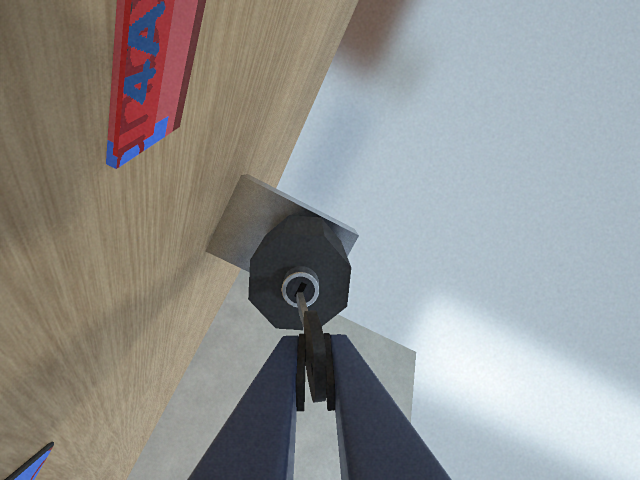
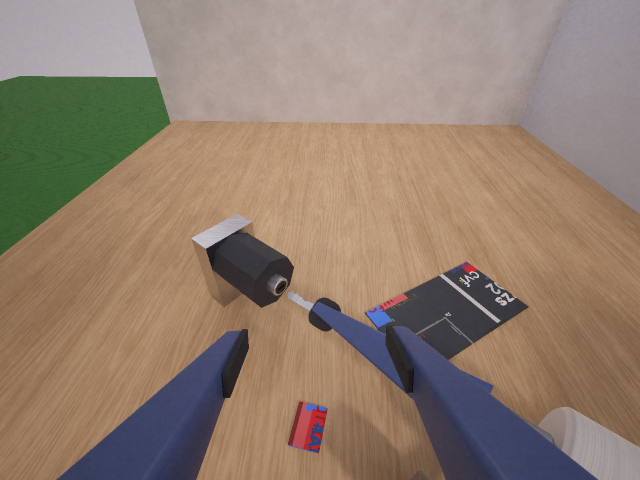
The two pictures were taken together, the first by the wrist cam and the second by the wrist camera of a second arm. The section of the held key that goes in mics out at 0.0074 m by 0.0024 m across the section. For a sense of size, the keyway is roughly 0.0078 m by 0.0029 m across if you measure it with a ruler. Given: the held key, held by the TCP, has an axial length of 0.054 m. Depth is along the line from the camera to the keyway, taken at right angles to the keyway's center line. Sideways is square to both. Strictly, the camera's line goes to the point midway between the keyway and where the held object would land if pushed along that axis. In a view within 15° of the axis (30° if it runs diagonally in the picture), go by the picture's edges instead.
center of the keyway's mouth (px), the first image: (300, 290)
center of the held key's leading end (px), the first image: (299, 297)
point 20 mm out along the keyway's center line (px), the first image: (299, 308)
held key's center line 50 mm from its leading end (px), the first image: (318, 369)
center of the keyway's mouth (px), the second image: (281, 287)
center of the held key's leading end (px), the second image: (288, 293)
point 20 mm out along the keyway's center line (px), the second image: (297, 298)
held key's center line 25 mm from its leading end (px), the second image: (309, 305)
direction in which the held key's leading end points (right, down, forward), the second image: [-0.75, -0.29, 0.60]
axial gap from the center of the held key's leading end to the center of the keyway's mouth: 10.2 mm
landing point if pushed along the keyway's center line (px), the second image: (280, 288)
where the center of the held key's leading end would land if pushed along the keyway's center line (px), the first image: (300, 289)
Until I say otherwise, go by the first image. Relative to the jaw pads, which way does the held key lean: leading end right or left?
left
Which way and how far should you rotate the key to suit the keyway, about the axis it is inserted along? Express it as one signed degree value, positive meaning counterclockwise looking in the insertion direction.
-28.4°
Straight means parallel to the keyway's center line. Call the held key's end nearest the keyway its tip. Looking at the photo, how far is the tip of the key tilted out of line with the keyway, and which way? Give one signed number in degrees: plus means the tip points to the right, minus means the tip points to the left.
-8.4°
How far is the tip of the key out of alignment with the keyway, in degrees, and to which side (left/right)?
8.4 degrees, left
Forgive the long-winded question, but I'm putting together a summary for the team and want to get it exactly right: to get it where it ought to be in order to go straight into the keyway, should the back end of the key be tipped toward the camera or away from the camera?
Toward
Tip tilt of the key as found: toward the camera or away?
As found, the tip is tilted 2.5° toward the camera.
